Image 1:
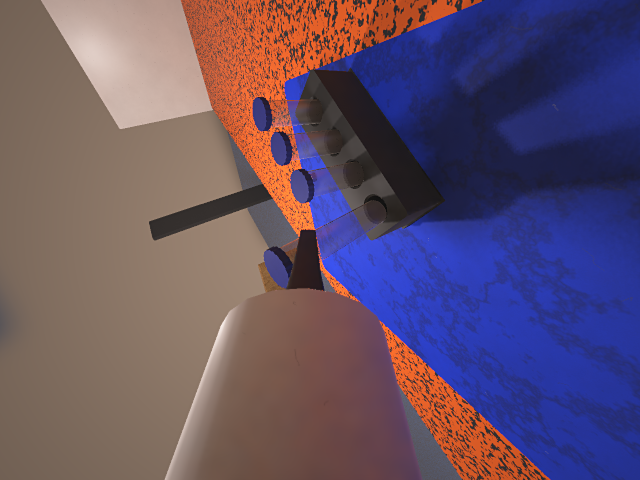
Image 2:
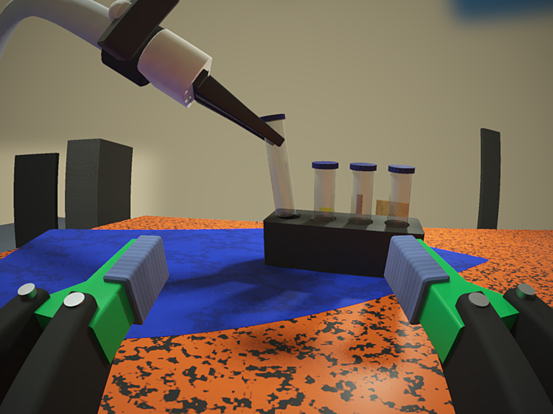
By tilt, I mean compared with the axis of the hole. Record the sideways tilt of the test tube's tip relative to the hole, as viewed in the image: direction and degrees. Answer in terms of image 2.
Right, 7°
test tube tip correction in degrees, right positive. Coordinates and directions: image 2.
-7
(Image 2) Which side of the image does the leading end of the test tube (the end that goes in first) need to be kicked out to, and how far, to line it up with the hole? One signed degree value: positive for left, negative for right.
7°
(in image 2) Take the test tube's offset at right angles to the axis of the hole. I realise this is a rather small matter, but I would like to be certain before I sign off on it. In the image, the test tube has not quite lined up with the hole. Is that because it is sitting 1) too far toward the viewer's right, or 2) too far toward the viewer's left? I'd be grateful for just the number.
2
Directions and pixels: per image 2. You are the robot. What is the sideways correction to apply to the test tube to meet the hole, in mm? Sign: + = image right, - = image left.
+3 mm
